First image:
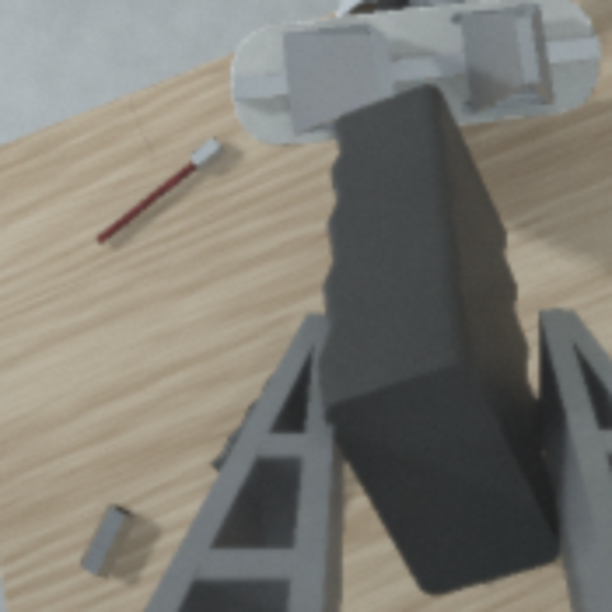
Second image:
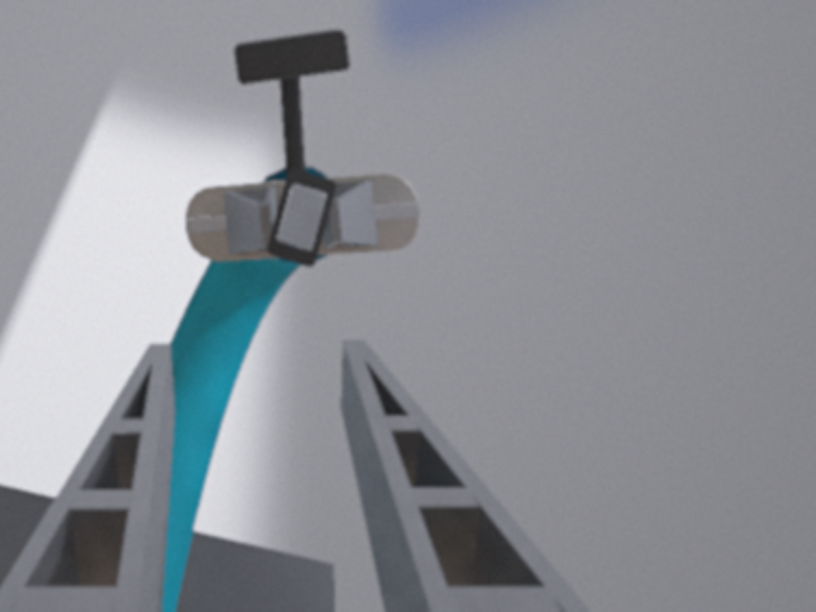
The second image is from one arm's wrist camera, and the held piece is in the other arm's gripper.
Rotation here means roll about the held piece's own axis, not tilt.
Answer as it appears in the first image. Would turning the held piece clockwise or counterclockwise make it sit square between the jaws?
clockwise
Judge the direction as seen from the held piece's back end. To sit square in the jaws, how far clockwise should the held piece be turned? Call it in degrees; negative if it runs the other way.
21
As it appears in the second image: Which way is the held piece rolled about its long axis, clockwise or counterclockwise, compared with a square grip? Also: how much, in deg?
clockwise, 21 deg
